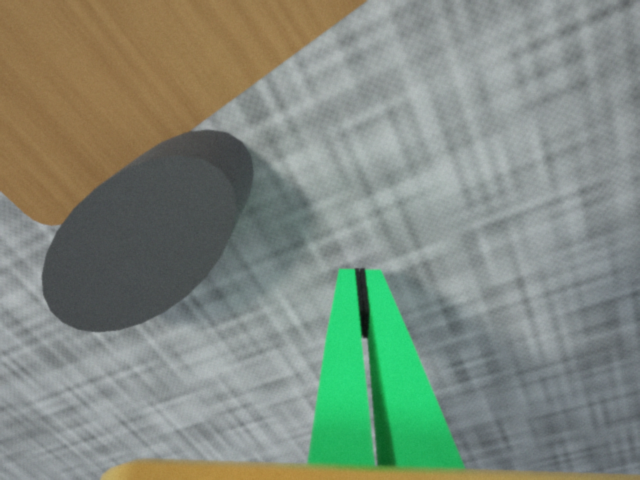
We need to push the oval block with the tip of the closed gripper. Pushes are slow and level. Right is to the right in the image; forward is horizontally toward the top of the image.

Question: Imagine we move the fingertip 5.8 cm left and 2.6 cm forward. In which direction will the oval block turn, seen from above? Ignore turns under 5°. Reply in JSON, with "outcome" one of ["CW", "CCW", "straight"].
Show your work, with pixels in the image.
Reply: The push goes from (359, 280) to (181, 209).
In the image, it goes mostly left.
The center of mass is at (151, 233).
The push's line passes above the center of mass.
Pushing left, above the center of mass, turns it counterclockwise.
Answer: {"outcome": "CCW"}

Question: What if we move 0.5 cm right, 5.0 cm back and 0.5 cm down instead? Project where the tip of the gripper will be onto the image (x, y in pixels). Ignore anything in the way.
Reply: (364, 373)

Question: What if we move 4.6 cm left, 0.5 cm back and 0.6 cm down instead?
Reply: (233, 281)
